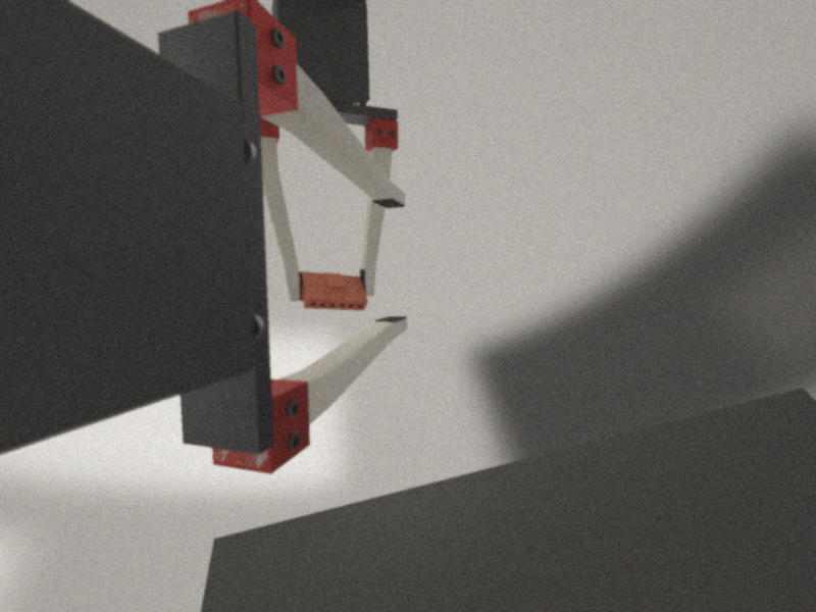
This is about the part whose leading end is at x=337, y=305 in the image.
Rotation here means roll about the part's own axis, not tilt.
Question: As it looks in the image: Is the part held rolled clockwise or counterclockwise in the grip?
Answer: clockwise
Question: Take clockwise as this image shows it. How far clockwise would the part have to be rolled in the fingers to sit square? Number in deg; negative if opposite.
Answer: -9.4
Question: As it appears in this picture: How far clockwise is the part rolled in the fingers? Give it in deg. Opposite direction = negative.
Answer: 9.4
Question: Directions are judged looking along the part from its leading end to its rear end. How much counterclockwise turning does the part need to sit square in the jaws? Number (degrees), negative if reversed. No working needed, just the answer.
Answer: 9.4
